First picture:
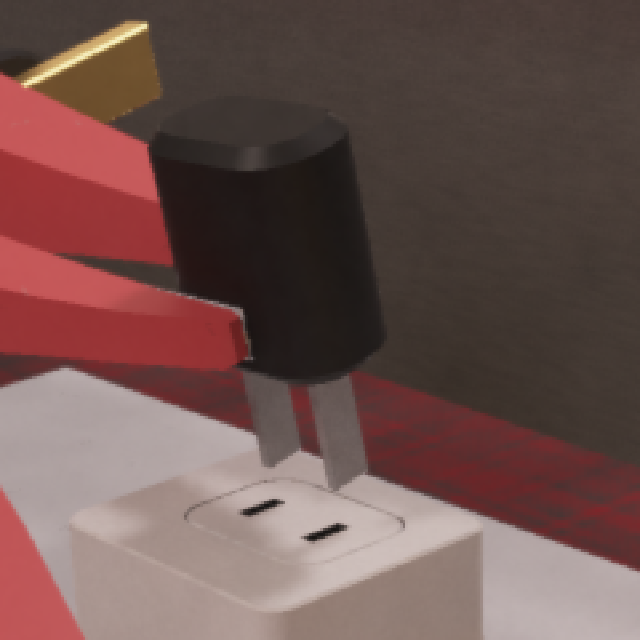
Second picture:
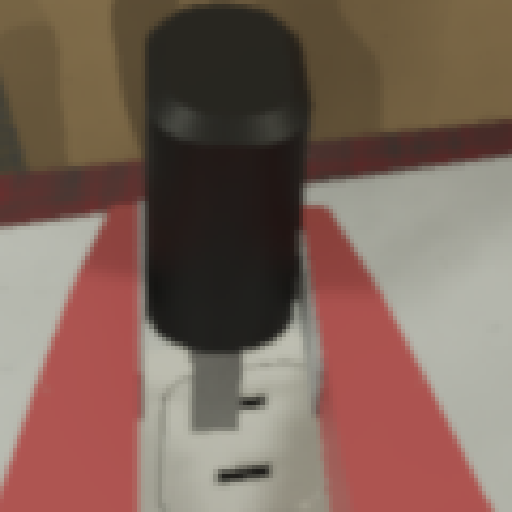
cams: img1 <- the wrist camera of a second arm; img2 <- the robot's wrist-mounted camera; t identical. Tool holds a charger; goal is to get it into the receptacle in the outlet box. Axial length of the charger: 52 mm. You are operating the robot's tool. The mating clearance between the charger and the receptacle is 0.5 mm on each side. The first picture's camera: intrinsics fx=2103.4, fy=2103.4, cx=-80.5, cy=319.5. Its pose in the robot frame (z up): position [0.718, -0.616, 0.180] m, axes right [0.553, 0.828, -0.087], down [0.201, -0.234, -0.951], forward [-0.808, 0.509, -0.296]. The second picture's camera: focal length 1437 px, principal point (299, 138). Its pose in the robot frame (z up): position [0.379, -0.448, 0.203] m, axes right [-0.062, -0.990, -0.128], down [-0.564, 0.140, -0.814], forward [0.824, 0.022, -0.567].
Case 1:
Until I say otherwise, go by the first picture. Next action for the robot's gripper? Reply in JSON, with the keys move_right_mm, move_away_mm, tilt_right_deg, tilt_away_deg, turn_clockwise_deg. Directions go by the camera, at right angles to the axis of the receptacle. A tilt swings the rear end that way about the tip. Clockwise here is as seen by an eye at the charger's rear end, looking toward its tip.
{"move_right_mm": -3.3, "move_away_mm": -0.7, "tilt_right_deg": 9, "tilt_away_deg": 7, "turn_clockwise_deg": 2}

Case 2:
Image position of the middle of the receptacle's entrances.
(293, 519)

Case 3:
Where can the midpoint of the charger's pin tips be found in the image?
(315, 469)

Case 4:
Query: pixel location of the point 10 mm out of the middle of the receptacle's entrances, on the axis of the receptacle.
(290, 453)

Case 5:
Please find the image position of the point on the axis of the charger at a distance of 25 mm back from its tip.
(281, 309)

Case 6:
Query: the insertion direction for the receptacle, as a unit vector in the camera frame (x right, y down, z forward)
[0.09, 0.95, 0.30]

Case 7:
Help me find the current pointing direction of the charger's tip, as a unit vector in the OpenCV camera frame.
[0.25, 0.89, 0.38]

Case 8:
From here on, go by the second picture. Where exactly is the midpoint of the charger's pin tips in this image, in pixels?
(211, 394)

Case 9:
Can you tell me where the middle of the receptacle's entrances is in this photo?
(241, 438)

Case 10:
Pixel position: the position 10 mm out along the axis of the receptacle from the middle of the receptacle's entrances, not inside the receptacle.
(230, 384)

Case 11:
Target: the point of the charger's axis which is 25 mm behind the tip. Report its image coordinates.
(218, 247)

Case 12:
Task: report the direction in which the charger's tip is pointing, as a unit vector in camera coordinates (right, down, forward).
[-0.07, 0.82, 0.57]

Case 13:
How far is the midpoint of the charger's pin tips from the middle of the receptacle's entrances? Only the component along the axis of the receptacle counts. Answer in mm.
7.1 mm

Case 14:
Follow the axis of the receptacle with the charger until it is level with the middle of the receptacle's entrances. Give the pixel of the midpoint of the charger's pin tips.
(220, 431)

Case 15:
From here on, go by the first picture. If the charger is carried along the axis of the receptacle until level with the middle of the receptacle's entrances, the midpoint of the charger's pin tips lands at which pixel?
(316, 517)

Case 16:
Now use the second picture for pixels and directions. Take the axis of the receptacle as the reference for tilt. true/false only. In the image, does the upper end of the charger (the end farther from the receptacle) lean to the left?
false

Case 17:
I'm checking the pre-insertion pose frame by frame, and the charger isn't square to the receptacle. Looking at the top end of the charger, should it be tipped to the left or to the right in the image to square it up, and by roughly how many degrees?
To the left, about 11°
